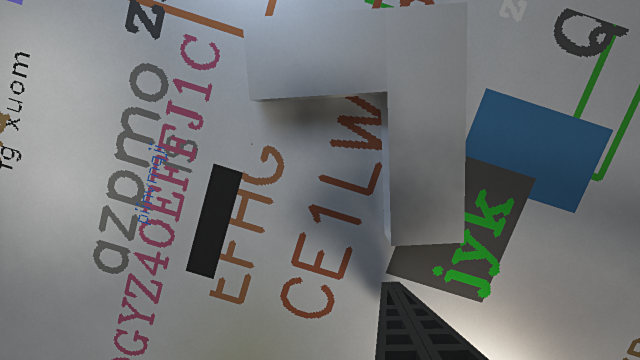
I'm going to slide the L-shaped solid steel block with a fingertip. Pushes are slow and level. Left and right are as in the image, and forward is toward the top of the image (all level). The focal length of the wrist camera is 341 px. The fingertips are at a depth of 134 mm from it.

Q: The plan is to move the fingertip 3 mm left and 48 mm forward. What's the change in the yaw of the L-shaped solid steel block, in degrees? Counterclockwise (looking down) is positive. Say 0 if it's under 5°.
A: 0

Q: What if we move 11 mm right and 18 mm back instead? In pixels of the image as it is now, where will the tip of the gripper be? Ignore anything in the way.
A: (415, 342)
